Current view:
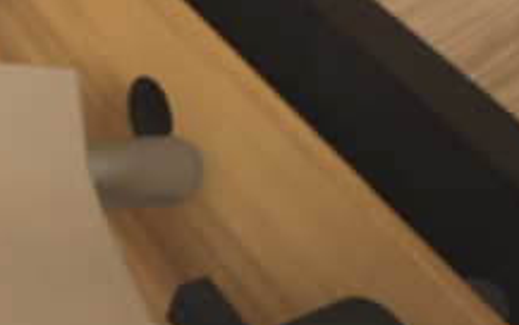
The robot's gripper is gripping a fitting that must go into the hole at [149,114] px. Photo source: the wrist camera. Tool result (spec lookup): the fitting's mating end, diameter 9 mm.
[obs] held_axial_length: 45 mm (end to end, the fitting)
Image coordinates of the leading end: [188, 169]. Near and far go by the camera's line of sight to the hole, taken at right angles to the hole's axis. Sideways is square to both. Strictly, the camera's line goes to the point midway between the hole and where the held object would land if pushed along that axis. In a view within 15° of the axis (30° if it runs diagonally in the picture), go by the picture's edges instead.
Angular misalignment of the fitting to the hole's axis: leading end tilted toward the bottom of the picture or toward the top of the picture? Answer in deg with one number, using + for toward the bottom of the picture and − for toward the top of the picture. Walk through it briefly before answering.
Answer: Leading end at [188, 169]
10 mm back along its center line: [118, 174]
If it were straight, that would be at [120, 189]
The difference has a component of 14.6 px toward the top of the picture
At about 8.12 px/mm, that's 14.6 / 8.12 = 1.8 mm
Its rear end leans asin(1.8 / 10) = 10° that way, so its leading end points toward the bottom of the picture
Final answer: 10

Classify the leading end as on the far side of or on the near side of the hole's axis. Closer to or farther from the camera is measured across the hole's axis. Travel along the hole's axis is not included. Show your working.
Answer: Leading end at [188, 169], hole at [149, 114]
Gap along the axis ≈ 0.7 mm
Pushed straight in, it lands at [193, 167]
Its miss has a component of 29.7 px to the near side
Scale that way ≈ 4.22 px/mm
Offset = 29.7 / 4.22 = 7.0 mm
Final answer: near side

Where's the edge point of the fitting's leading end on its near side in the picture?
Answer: [203, 165]

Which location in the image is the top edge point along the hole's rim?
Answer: [139, 77]

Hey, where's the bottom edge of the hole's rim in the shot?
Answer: [158, 151]

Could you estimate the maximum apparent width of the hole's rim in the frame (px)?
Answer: 76 px

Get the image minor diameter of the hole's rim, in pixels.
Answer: 41 px

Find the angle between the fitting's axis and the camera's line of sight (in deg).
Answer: 57 degrees

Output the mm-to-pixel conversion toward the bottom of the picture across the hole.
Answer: 7.5

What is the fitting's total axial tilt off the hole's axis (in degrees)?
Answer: 10 degrees
